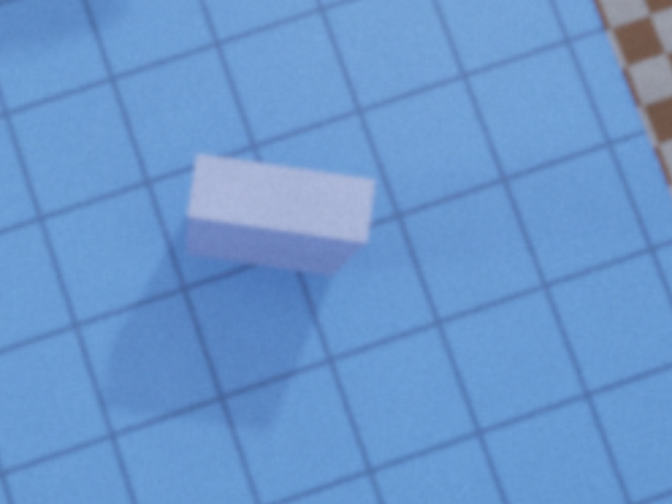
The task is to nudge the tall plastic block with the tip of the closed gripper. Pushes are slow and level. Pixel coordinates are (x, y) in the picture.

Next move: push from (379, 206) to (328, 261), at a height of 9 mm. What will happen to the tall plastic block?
It slides, and turns clockwise by about 10° (seen from above).
